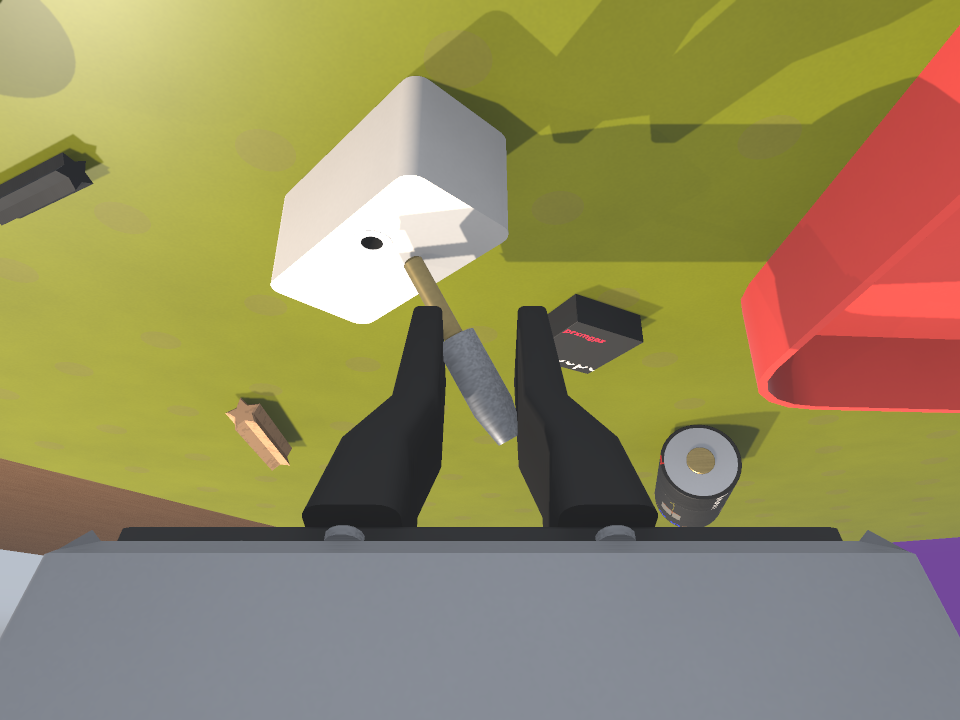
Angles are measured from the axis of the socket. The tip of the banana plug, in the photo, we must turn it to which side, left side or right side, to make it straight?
right
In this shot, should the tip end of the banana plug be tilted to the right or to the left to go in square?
It should be tilted to the right.
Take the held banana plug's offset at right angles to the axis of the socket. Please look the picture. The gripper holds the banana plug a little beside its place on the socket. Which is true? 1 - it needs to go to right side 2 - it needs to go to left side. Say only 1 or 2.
2
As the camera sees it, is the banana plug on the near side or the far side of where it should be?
the far side
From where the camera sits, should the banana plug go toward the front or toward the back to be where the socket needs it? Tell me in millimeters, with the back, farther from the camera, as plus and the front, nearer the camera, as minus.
-3 mm
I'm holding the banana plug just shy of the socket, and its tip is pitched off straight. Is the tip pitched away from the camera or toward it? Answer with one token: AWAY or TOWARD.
TOWARD
